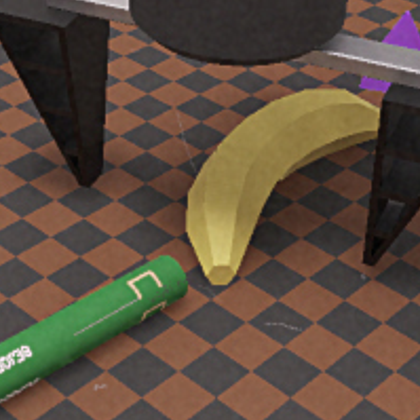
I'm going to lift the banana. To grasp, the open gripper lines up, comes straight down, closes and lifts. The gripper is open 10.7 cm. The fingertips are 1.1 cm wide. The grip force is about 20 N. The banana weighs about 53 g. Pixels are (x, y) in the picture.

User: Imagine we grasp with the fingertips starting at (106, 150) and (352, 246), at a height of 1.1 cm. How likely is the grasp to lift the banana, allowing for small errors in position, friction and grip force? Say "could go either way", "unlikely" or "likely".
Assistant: could go either way
